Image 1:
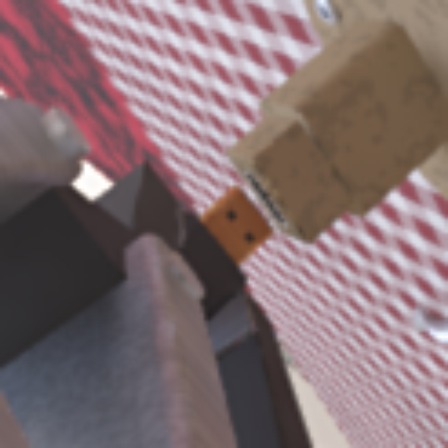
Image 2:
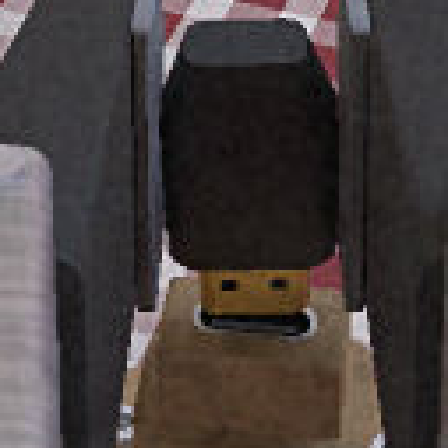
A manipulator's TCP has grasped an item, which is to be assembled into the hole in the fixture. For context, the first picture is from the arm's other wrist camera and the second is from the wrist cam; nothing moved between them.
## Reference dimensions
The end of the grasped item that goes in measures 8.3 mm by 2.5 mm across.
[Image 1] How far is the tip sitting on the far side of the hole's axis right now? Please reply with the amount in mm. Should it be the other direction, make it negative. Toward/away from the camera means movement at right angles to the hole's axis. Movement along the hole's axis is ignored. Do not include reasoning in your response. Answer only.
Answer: -0.1

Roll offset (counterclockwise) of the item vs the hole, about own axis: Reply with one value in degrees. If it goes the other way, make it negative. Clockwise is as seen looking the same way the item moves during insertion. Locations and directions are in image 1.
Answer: +7.1

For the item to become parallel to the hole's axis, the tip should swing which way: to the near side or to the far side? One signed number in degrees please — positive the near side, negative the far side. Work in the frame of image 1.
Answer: -0.4
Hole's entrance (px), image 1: x=266, y=199
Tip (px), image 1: x=255, y=208
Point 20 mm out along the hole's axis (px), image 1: x=147, y=302
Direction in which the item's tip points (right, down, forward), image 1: [0.74, -0.67, 0.13]
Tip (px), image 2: x=255, y=303
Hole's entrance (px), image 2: x=255, y=319
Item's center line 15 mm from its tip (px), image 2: x=249, y=155
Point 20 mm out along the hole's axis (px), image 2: x=255, y=119
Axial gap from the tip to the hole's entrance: 1.8 mm
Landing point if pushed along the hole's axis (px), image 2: x=255, y=320
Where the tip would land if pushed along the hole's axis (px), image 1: x=266, y=199
